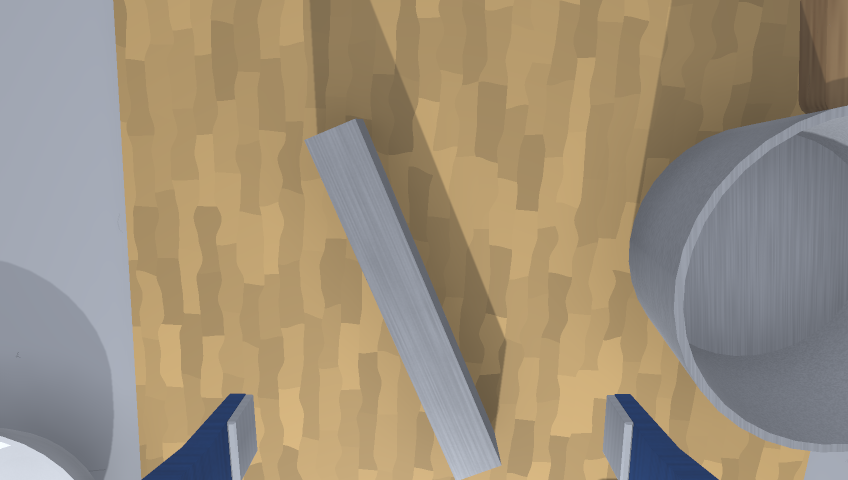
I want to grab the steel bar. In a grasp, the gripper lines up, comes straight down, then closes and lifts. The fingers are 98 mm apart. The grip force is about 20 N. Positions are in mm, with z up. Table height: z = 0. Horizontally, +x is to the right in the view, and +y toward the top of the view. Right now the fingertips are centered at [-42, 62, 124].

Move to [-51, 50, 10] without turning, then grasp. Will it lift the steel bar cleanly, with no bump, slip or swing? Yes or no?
No

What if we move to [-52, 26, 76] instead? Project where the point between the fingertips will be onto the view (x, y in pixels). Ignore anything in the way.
[404, 440]

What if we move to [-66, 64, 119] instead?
[349, 405]
